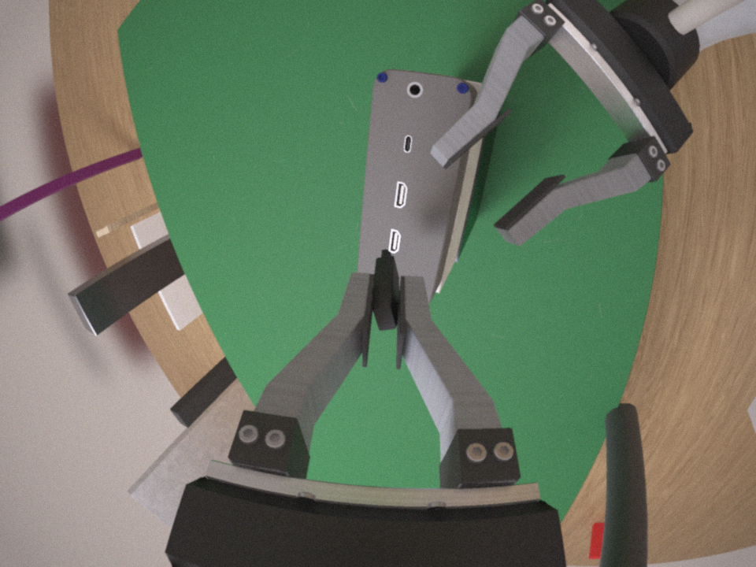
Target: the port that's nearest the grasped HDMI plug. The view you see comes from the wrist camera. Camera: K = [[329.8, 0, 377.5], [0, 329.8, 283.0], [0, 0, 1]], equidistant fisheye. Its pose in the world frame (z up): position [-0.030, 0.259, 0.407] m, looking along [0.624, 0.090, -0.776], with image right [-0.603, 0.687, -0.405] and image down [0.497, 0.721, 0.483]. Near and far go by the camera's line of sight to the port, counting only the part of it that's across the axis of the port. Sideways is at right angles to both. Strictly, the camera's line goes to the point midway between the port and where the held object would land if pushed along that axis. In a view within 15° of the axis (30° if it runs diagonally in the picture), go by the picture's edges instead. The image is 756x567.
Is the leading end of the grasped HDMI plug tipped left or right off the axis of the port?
Left

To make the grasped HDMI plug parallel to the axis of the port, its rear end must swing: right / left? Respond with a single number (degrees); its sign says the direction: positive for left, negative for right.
19

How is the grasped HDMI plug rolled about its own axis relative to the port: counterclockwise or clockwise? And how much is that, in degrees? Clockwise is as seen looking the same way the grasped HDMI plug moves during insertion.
Counterclockwise, 18°

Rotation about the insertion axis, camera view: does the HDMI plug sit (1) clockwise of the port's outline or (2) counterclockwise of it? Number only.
2

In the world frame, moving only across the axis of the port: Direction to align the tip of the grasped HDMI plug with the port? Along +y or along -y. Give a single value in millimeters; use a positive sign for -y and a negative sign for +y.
4

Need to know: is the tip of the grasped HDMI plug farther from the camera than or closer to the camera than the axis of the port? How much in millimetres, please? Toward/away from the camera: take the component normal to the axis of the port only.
Closer, 4 mm

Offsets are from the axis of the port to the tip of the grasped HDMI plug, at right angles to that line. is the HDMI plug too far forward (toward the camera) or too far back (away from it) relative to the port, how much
too far forward, 4 mm

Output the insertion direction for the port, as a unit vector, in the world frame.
[0.00, 0.00, -1.00]

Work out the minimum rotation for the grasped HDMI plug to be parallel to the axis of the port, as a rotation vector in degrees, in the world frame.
[19, 9, 0]
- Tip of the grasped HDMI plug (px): (388, 259)
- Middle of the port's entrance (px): (394, 241)
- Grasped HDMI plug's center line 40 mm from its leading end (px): (385, 307)
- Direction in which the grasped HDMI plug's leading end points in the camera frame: [0.06, -0.60, 0.80]
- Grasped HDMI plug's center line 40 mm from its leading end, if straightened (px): (355, 296)
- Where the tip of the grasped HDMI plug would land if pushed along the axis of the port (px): (404, 242)
